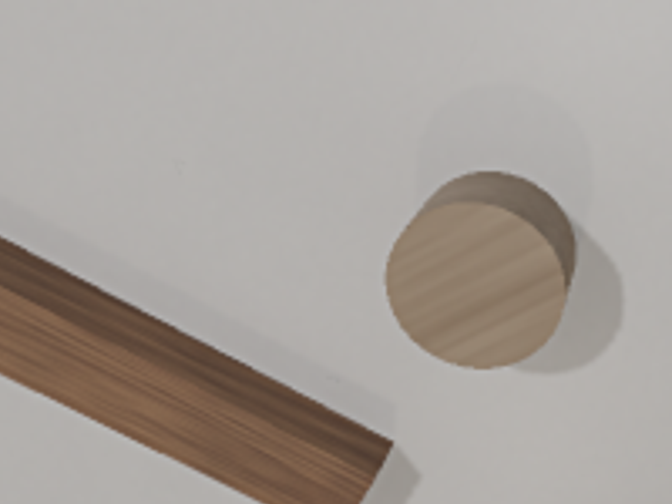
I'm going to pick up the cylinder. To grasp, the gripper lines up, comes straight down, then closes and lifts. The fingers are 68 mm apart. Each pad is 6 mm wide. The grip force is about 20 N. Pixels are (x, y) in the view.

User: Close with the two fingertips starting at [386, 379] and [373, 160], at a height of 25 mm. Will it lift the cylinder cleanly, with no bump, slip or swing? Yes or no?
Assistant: No
